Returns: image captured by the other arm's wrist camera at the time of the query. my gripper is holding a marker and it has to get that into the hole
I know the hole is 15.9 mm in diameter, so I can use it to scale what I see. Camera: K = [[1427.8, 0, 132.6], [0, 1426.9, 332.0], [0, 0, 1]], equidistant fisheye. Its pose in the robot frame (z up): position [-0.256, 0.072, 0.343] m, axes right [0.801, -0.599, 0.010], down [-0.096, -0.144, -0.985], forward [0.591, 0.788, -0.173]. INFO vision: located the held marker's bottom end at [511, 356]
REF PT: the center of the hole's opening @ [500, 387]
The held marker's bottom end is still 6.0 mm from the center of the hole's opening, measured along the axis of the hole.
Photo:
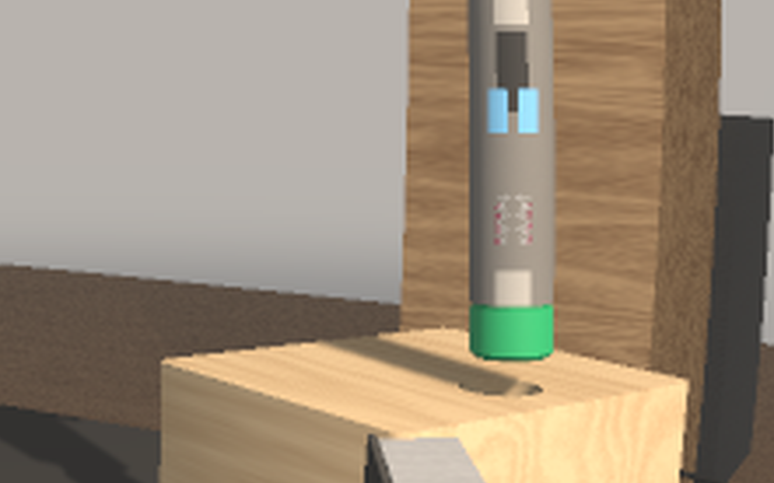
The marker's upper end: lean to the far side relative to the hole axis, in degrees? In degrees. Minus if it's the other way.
2.1
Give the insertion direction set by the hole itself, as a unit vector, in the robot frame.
[0.00, 0.00, -1.00]
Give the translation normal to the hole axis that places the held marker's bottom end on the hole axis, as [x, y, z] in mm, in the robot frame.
[-0.5, 1.6, 0.0]
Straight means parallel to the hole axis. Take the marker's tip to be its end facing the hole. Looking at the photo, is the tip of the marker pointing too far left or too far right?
It's pointing too far right.
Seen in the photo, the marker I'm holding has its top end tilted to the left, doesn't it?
Yes
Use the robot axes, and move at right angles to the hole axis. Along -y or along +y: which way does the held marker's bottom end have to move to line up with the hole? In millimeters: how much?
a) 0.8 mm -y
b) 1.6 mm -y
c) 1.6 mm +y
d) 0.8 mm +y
c
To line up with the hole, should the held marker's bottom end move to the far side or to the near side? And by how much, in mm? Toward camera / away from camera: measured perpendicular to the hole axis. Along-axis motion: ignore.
Unclear from this view: probably between 6.0 mm to the near side and 7.0 mm to the far side. I'd look again from closer, or from another side.
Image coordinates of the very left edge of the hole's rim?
[457, 384]
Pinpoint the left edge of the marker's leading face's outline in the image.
[474, 355]
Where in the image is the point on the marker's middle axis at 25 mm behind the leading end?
[512, 219]
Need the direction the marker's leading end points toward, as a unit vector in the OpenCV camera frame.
[0.02, 0.99, 0.13]
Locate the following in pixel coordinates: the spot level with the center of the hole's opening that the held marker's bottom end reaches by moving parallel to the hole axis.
[509, 388]
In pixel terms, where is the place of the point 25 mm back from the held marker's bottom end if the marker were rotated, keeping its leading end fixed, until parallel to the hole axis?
[517, 220]
